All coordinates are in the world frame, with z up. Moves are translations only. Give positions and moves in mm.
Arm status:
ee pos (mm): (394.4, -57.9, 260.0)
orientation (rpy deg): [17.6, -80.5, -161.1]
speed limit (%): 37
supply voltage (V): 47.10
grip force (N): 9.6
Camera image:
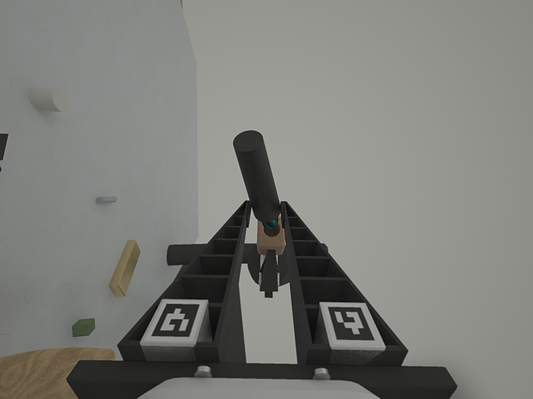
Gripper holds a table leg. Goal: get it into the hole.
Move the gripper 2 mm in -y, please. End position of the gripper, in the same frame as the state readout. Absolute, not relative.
(394.4, -59.9, 260.0)
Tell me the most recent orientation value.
[17.6, -80.5, -161.1]
